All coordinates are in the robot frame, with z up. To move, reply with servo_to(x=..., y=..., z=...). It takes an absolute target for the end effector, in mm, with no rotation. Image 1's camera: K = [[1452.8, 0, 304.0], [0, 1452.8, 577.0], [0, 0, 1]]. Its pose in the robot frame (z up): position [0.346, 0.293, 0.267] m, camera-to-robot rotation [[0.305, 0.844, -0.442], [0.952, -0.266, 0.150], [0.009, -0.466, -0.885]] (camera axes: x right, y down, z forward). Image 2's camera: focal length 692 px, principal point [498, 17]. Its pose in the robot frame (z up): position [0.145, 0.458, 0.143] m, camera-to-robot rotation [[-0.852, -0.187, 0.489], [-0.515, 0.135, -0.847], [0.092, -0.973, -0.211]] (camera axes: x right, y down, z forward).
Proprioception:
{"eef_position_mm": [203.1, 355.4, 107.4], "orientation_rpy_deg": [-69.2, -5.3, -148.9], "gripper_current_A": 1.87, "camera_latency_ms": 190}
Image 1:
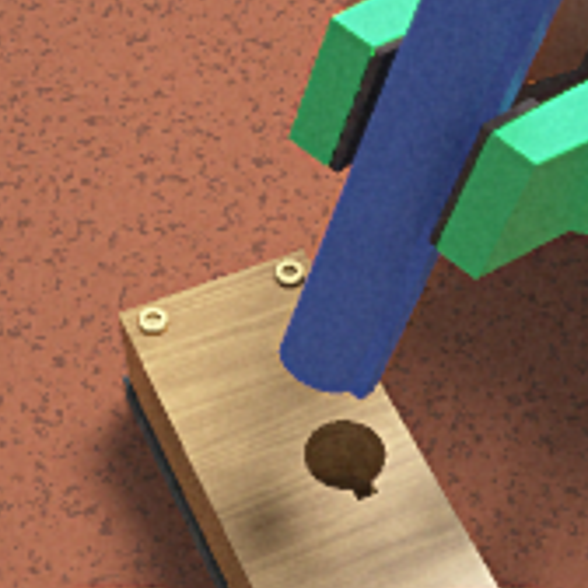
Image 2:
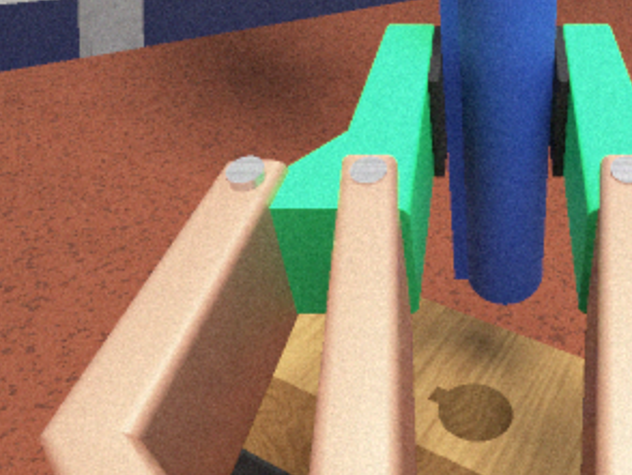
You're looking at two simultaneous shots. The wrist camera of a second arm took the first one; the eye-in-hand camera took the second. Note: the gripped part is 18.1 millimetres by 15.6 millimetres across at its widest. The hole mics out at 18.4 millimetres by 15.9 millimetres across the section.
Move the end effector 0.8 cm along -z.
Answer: servo_to(x=203.1, y=355.4, z=99.4)

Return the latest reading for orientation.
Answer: [-69.2, -5.3, -148.9]
